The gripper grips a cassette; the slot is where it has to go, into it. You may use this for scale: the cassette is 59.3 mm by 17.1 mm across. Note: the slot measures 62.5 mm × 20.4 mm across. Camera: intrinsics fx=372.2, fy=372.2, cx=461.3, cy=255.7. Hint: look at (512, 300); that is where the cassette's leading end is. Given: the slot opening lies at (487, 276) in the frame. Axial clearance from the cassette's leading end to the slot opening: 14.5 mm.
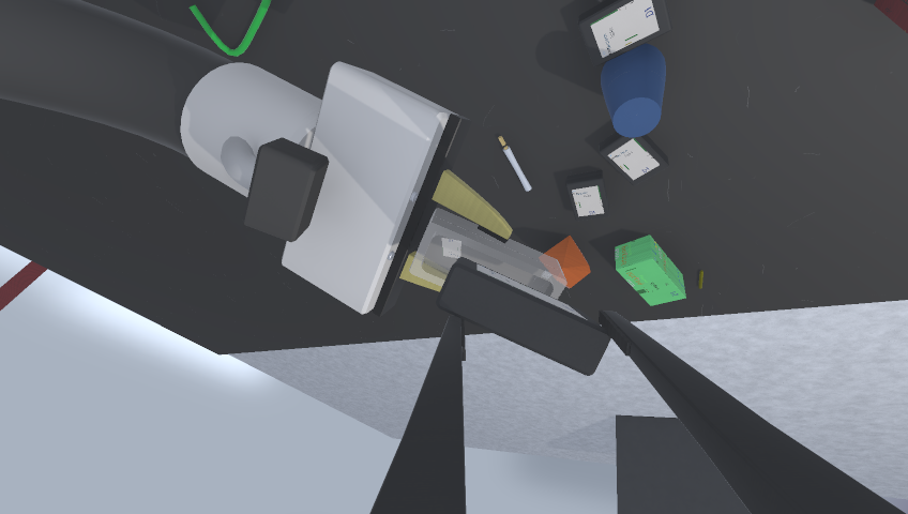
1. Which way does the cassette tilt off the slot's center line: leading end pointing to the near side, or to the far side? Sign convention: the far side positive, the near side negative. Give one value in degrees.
20
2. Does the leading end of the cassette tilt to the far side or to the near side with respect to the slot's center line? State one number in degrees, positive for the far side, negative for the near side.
20
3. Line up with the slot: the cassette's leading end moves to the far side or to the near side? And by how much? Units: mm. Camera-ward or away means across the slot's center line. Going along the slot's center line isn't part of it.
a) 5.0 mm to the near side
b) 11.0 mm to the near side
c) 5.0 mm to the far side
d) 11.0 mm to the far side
a
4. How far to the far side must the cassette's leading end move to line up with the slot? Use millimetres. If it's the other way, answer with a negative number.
-5.0
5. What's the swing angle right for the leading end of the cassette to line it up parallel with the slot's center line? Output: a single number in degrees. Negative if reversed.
3
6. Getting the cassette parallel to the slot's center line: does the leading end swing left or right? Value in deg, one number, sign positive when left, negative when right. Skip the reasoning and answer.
-3
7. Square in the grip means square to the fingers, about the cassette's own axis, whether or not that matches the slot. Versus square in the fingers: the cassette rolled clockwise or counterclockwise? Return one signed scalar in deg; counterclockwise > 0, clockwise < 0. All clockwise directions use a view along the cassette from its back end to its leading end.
-26
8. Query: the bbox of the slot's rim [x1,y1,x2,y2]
[418, 232, 557, 318]
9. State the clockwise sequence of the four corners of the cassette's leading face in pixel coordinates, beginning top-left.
(460, 258), (578, 312), (564, 342), (447, 288)
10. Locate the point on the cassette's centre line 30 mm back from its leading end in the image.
(520, 314)
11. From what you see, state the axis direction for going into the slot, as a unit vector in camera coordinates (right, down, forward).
[0.06, -0.40, 0.92]
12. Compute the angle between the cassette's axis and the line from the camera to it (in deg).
11°
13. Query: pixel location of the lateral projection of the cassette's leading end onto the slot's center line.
(487, 291)
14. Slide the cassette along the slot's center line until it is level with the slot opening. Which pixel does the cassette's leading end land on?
(510, 285)
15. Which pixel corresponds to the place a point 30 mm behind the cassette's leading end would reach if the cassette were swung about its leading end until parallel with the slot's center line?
(517, 341)
